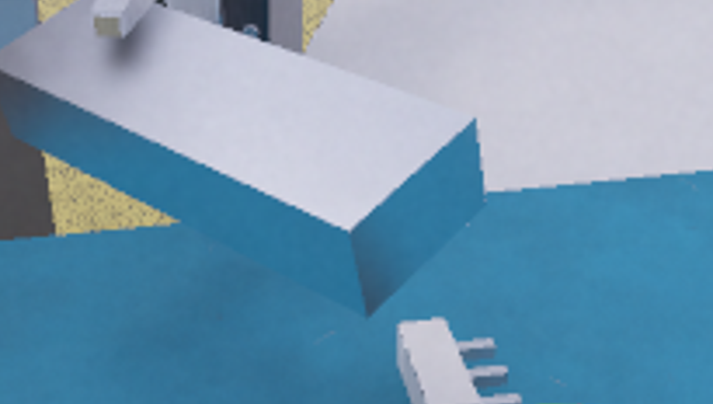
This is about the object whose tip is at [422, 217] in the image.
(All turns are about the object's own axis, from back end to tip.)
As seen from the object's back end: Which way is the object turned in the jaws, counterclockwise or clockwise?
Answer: clockwise

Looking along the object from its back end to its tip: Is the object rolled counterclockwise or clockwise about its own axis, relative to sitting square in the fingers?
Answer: clockwise
